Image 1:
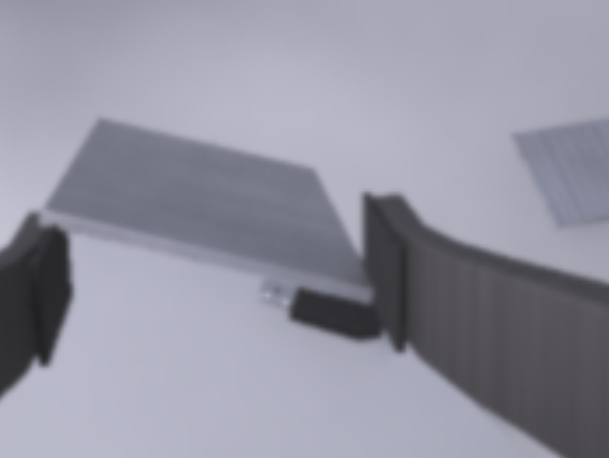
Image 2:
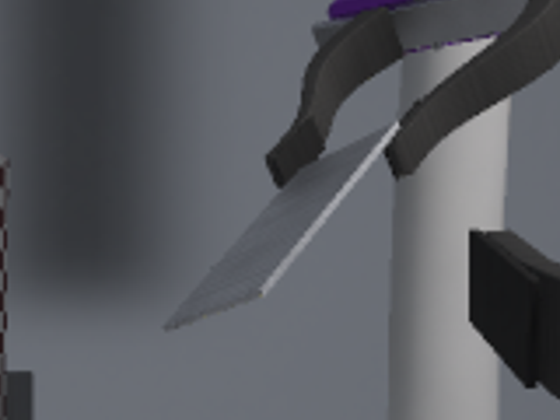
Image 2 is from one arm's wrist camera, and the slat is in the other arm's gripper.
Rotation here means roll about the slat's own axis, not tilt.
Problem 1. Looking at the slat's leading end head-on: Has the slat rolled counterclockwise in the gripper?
Yes
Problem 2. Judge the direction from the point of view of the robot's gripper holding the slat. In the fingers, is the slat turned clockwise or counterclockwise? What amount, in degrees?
Clockwise, 16.4 degrees
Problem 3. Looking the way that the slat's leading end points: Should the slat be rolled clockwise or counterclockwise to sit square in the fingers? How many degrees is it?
Counterclockwise, 16.4 degrees
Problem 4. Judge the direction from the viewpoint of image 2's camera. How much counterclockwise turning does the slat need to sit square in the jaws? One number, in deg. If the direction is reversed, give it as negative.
-16.4
